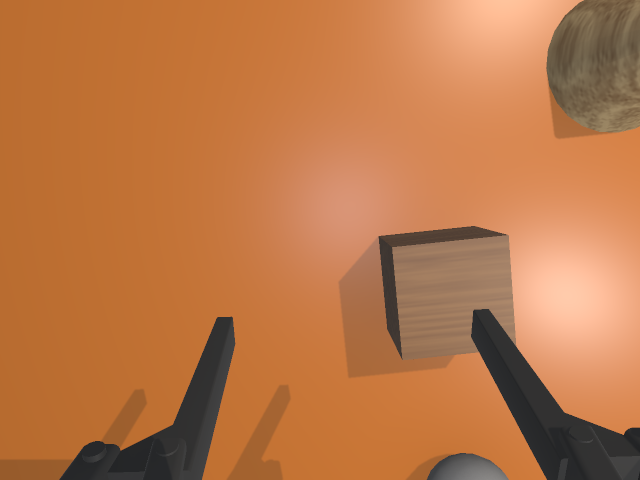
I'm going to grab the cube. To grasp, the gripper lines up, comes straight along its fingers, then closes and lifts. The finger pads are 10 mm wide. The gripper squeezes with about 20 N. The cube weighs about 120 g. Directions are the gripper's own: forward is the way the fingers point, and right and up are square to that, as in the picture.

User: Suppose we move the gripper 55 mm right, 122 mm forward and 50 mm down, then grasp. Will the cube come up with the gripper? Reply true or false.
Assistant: true

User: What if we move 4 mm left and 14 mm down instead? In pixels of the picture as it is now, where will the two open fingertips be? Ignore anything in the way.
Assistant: (225, 370) and (456, 363)

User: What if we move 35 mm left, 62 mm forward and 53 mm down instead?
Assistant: (185, 364) and (348, 359)

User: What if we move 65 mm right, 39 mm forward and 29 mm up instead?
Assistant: (421, 201) and (626, 195)
